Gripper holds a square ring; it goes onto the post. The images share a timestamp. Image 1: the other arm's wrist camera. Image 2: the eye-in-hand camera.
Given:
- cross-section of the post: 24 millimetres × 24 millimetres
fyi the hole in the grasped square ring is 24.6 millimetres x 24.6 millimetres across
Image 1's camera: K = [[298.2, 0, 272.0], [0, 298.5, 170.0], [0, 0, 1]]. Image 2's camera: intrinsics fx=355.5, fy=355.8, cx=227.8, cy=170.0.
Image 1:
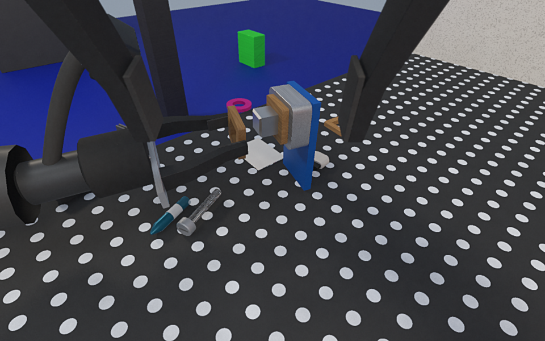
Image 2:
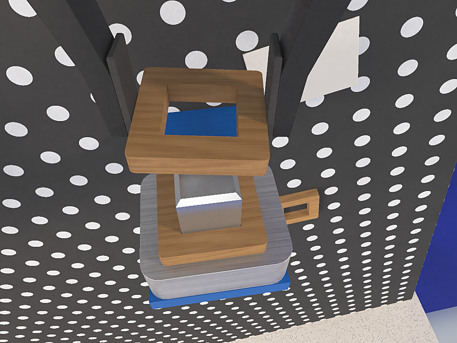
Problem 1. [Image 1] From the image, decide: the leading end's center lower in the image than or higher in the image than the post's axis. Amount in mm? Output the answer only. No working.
5.8 mm lower

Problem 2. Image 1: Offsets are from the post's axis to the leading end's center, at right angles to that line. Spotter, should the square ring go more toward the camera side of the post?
Yes

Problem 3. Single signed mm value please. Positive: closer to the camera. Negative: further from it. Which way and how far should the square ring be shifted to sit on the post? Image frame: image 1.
3.9

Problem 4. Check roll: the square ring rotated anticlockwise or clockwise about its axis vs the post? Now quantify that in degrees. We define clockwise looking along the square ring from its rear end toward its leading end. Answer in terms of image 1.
8° clockwise

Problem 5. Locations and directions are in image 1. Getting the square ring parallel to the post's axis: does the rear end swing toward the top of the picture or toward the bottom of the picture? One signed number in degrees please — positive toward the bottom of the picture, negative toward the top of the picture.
1

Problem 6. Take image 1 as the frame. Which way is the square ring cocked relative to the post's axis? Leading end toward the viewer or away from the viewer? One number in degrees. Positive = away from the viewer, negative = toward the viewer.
-2

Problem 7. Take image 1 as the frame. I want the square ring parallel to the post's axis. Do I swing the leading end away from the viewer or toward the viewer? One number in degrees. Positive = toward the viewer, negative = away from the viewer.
-2

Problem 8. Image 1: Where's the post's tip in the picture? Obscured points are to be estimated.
(255, 123)

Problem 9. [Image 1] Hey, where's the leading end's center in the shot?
(240, 132)

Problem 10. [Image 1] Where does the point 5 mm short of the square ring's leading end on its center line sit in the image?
(235, 132)

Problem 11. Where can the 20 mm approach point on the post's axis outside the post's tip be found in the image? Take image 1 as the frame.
(238, 126)

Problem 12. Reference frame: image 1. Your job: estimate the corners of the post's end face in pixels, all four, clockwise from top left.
(252, 111), (259, 119), (259, 135), (252, 127)

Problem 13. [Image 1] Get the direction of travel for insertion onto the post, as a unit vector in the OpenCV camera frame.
[0.92, -0.24, 0.32]

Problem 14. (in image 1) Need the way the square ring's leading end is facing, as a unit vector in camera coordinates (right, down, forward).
[0.93, -0.21, 0.29]

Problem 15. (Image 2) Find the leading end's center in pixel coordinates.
(201, 125)

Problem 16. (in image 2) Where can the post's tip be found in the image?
(205, 173)

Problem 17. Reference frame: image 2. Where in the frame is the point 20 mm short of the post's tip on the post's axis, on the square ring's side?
(202, 137)

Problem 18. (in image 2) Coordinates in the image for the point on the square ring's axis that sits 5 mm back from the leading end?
(201, 115)

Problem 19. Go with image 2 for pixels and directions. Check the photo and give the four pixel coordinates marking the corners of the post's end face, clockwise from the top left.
(177, 156), (228, 151), (235, 192), (180, 199)

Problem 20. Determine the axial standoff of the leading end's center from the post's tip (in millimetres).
18.5

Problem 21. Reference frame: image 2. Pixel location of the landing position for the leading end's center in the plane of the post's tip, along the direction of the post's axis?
(204, 159)

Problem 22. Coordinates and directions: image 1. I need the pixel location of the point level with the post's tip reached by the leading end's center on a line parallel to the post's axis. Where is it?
(255, 128)
